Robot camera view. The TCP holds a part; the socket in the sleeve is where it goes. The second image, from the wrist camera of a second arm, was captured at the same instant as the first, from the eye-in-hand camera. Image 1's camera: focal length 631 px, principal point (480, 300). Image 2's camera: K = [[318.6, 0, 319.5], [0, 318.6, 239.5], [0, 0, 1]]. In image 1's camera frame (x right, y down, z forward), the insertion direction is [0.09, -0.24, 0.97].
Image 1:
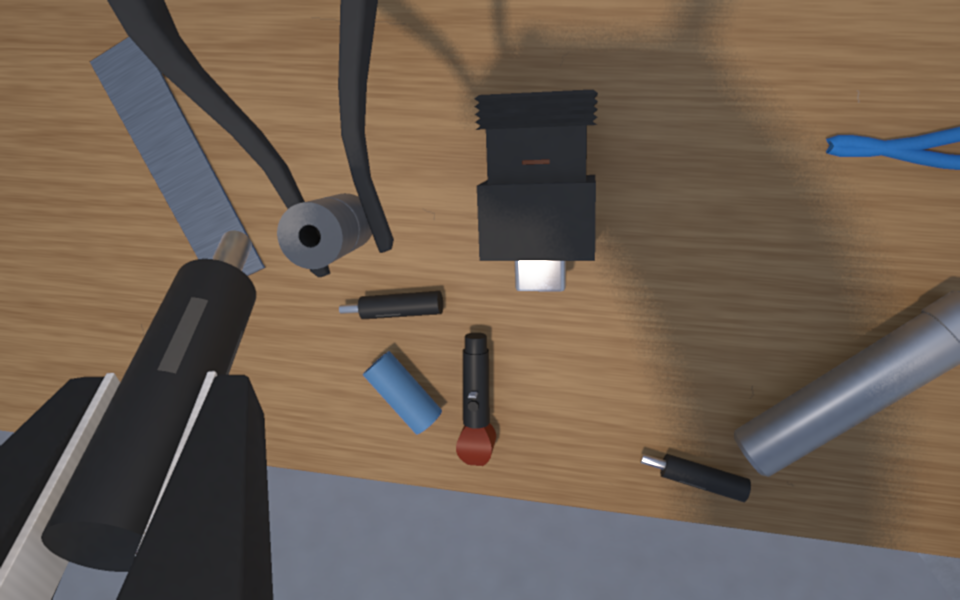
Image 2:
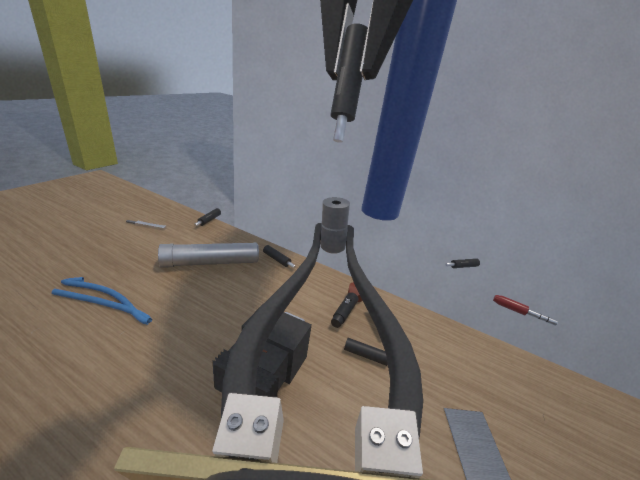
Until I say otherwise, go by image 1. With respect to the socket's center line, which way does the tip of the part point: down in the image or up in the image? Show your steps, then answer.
Tip at (237, 241)
30 mm back along its center line: (171, 392)
If it were straight, that would be at (113, 280)
The difference has a component of 128.2 px down in the image
At about 8.54 px/mm, that's 128.2 / 8.54 = 15.0 mm
Its tail end leans asin(15.0 / 30) = 30° that way, so its tip points up in the image
Final answer: Up
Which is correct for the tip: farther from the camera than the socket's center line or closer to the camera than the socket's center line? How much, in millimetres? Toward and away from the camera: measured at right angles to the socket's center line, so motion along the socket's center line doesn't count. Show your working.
Image 1: tip at (237, 241), socket at (309, 236)
Image 2: tip at (338, 140), socket at (336, 202)
Let g be the gap along the axis, d the offset away from image 1's camera, and s the offset downward in image 1
s ≈ -3.4 mm
In image 1 it looks 10.6 mm out along the axis: 0.37 g + 0.93 d + 0.03 s = 10.6
In image 2 it looks 27.7 mm out along the axis: 0.92 g - 0.02 d + 0.4 s = 27.7
Solving: g = 31.6 mm, d = -1.1 mm
Final answer: 1.1 mm closer
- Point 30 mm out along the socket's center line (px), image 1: (244, 261)
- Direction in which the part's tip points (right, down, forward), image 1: [-0.01, -0.69, 0.72]
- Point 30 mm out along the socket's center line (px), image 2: (340, 143)
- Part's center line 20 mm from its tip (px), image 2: (346, 97)
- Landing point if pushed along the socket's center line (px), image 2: (333, 204)
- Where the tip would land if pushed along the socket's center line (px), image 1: (308, 219)
